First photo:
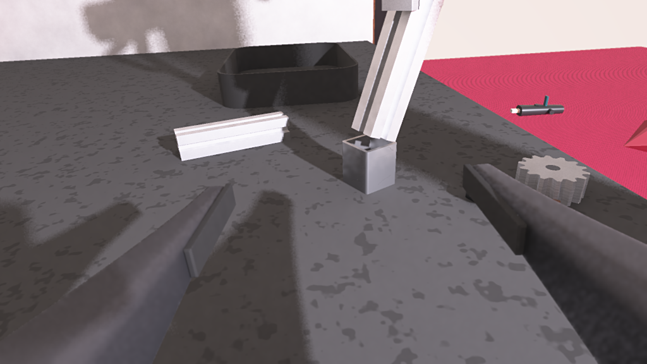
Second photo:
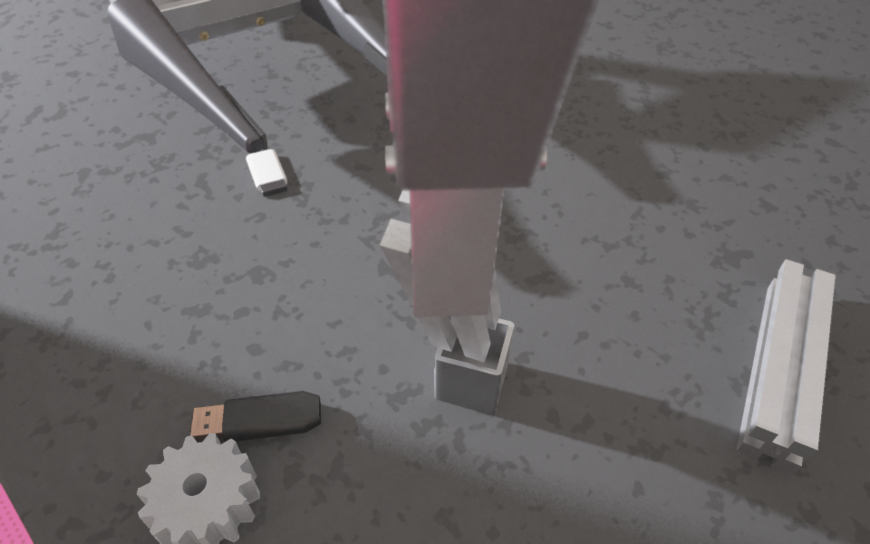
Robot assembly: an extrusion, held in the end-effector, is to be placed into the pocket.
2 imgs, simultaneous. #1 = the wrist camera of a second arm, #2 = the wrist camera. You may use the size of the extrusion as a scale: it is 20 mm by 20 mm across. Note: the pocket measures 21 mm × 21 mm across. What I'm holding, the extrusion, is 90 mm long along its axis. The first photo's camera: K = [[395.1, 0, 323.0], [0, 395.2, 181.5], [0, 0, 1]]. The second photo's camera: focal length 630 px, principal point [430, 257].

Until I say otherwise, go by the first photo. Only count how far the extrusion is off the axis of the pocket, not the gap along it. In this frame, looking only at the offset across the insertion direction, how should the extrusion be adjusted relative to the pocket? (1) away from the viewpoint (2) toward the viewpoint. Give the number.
1

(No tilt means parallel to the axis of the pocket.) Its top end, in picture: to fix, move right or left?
left

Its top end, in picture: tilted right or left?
right

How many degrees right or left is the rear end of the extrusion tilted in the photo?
17.2° right.

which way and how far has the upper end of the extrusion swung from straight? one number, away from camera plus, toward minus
+12.1°

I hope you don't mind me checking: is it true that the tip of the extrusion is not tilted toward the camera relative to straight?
No

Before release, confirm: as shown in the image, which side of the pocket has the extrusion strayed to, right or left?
Right

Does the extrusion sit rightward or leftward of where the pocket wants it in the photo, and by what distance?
Rightward, 2 mm
